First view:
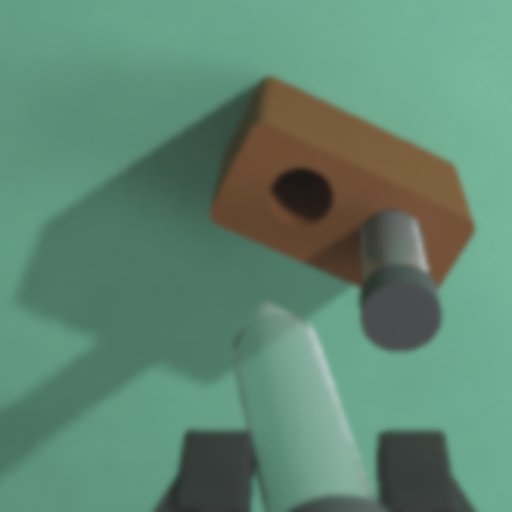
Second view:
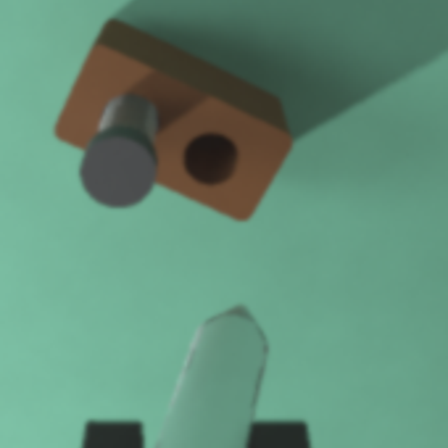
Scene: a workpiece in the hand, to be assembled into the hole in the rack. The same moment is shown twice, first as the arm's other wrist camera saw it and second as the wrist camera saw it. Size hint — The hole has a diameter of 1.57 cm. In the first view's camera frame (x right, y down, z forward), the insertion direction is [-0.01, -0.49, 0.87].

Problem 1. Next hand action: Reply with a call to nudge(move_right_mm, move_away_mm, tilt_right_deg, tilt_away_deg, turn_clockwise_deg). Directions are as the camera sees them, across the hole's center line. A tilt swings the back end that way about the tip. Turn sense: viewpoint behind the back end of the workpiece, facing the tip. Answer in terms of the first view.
nudge(6.1, 7.9, -11, 1, 0)
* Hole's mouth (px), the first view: (301,197)
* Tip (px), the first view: (264,310)
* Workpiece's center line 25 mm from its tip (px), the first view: (286,391)
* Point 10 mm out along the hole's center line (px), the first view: (300,215)
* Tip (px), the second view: (240,312)
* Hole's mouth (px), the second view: (211,159)
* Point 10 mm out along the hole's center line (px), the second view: (211,172)
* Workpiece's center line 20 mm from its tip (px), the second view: (225,366)
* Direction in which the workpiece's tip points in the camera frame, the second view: [0.18, -0.49, 0.85]
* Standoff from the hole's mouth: 67.0 mm
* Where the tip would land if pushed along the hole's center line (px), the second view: (230,187)
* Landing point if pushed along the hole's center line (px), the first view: (277,165)

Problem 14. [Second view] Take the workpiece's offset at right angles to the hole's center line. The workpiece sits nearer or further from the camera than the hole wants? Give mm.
Further, 8.7 mm.

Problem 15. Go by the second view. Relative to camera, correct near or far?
Near
